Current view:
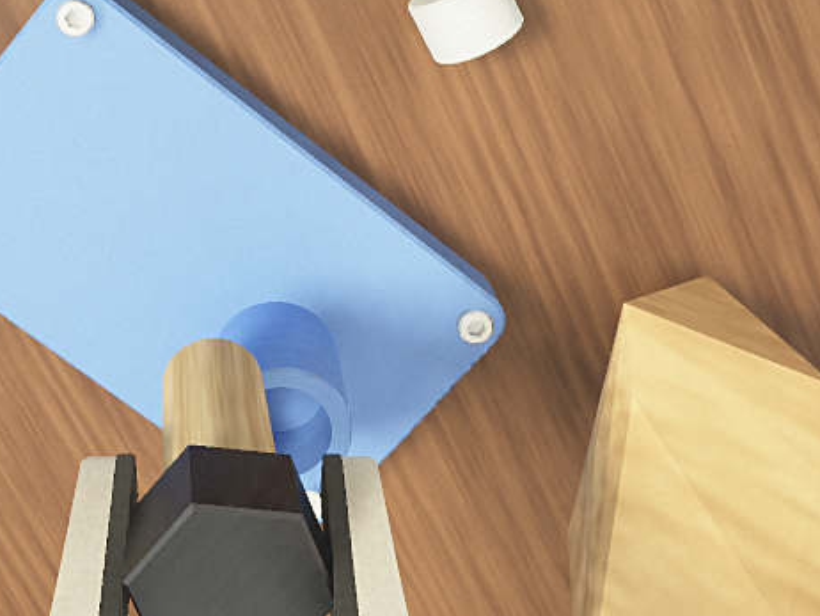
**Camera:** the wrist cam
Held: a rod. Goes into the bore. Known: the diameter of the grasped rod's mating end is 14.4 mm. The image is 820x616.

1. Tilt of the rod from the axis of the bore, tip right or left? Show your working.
Tip at [212, 383]
30 mm back along its center line: [225, 518]
If it were straight, that would be at [208, 518]
The difference has a component of 16.6 px right
At about 8.54 px/mm, that's 16.6 / 8.54 = 1.9 mm
Its back end leans asin(1.9 / 30) = 4° that way, so its tip points left
=> left
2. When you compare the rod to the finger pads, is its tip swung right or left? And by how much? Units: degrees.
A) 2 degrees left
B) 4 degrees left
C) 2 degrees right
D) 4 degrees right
B
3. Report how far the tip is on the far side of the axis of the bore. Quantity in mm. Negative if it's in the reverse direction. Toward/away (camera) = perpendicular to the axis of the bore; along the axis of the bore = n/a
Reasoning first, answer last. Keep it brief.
Tip at [212, 383], bore at [281, 433]
Gap along the axis ≈ 4.9 mm
Pushed straight in, it lands at [212, 365]
Its miss has a component of 69.3 px to the near side
Scale that way ≈ 6.02 px/mm
Offset = 69.3 / 6.02 = 11.5 mm
=> -11.5
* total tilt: 4 degrees
